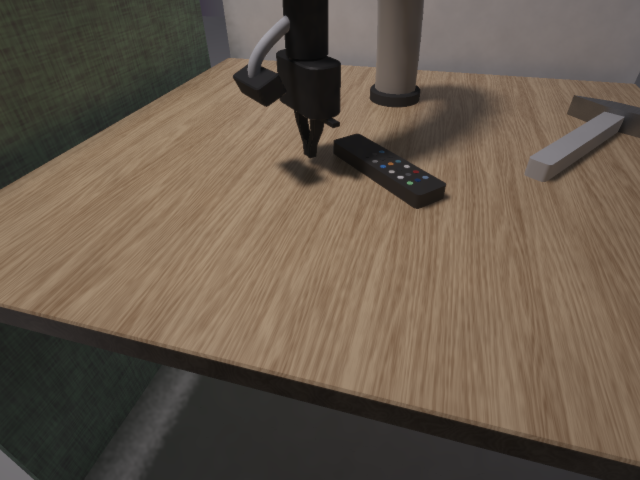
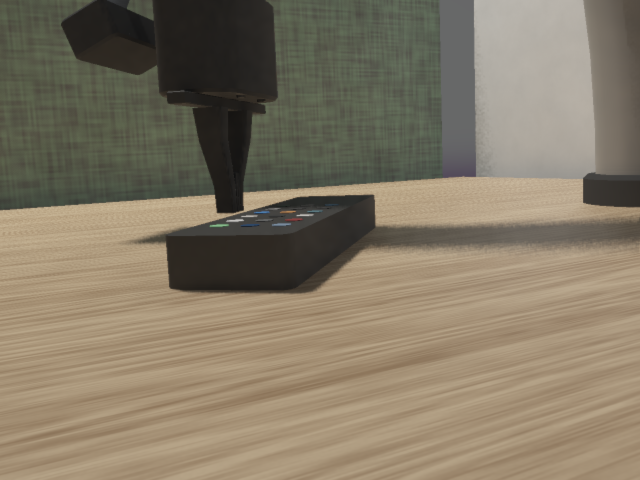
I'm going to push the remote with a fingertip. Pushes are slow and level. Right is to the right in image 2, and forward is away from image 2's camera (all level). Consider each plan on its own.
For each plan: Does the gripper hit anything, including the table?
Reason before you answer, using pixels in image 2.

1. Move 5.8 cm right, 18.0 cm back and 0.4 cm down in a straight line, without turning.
Path of the gripper's tip: (230, 212) to (335, 269)
Height above the table: 1.1 cm to 0.6 cm
After 6.5 cm, a finger hits the remote at (258, 207).
Answer: Yes

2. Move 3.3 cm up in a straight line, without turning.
Path of the gripper's tip: (230, 212) to (227, 155)
Height above the table: 1.1 cm to 4.4 cm
Nothing is in the way.
Answer: No

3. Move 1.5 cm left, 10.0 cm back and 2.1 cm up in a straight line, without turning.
Path of the gripper's tip: (230, 212) to (160, 185)
Height above the table: 1.1 cm to 3.2 cm
Nothing is in the way.
Answer: No

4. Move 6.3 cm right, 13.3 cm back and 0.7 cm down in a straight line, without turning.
Path of the gripper's tip: (230, 212) to (345, 253)
Height above the table: 1.1 cm to 0.4 cm
After 5.5 cm, a finger hits the remote at (268, 205).
Answer: Yes
